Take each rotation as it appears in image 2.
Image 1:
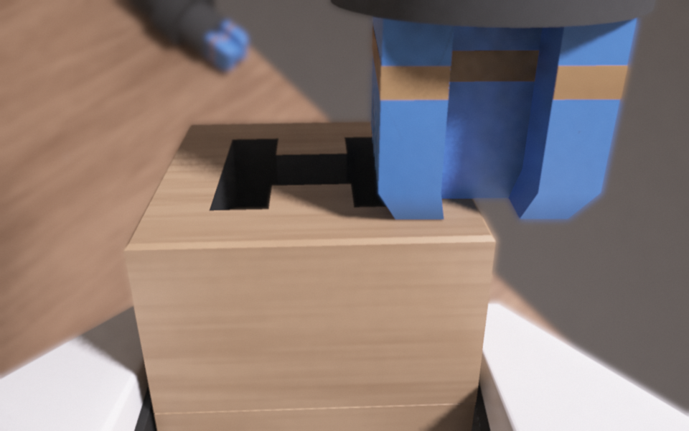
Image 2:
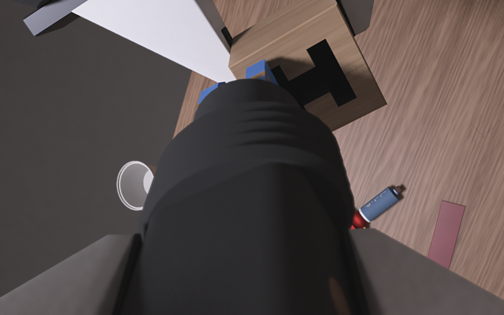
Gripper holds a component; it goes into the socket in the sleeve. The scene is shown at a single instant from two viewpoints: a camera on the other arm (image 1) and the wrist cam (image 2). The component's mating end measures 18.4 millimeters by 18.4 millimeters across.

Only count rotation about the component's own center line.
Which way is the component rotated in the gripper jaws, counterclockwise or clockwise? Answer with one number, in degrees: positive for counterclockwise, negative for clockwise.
27
